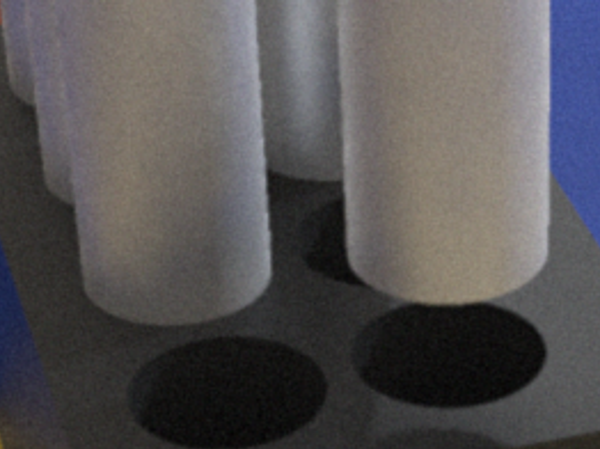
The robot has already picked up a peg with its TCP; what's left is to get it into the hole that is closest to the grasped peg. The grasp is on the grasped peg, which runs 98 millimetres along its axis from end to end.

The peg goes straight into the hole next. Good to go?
Yes. It's lined up and straight, so slide it straight in.
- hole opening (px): [448, 352]
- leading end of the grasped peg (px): [447, 249]
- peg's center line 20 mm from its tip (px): [444, 68]
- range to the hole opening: 28.4 cm
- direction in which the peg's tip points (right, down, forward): [0.01, 0.79, 0.61]
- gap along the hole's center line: 12 mm
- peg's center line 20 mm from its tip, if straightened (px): [444, 68]
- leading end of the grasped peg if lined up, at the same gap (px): [447, 248]
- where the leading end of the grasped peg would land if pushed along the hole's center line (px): [449, 352]
